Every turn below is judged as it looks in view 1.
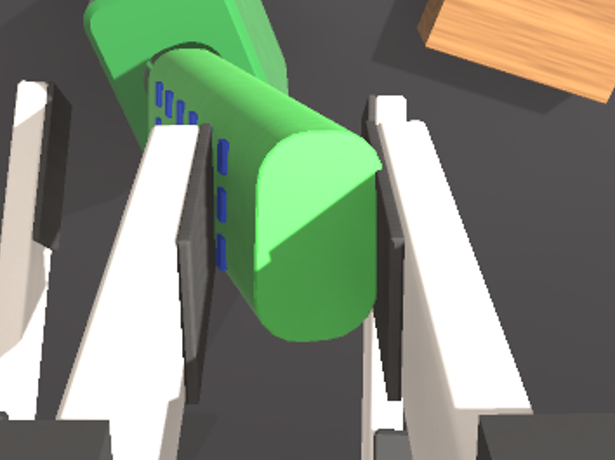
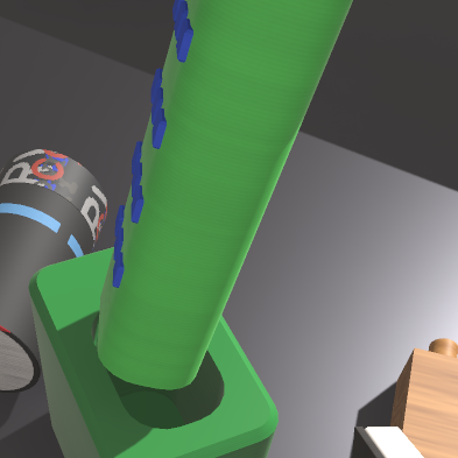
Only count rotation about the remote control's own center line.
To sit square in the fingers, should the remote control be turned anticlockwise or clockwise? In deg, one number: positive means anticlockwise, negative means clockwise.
3

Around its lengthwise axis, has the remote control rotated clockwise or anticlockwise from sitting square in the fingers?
clockwise
